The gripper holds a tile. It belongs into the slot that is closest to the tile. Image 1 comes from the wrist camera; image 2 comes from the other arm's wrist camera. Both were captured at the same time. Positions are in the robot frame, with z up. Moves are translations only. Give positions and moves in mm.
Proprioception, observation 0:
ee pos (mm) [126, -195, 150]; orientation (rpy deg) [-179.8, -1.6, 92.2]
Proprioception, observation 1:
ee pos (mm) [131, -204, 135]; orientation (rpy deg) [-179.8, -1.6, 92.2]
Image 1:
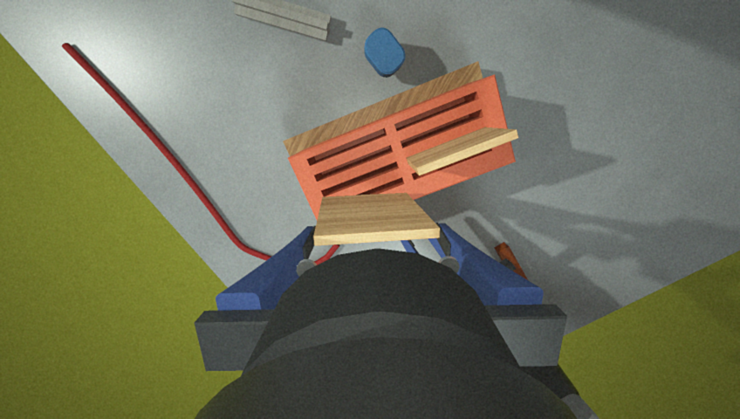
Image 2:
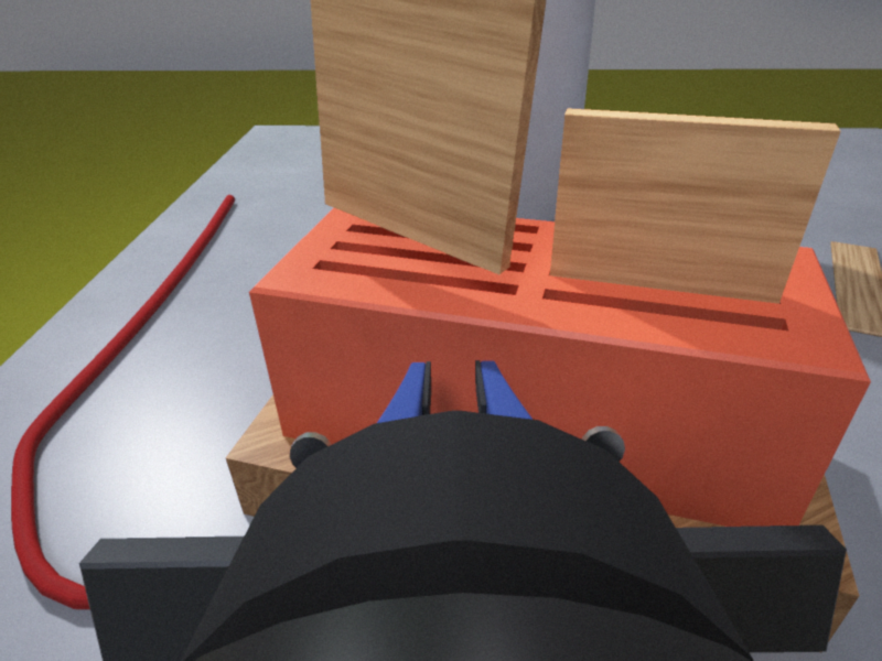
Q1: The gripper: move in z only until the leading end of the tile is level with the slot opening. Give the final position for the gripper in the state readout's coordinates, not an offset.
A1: [131, -204, 122]
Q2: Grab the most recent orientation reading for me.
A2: [-179.8, -1.6, 92.2]
